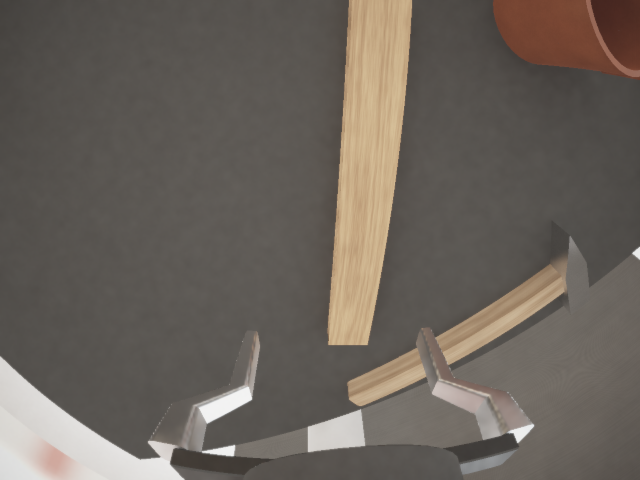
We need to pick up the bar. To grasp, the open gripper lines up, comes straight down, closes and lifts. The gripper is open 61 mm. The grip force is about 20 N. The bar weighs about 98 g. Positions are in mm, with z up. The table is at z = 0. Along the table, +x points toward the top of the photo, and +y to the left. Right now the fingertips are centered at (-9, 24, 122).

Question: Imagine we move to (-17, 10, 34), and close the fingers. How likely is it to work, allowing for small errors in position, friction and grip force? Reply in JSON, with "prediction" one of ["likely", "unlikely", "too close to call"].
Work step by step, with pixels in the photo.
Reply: Open fingertips: (302, 242) and (399, 242)
Their height above the table: 34 mm
Way in: clear.
Between the pads: nothing. They close 15 mm short of it.
Answer: {"prediction": "unlikely"}
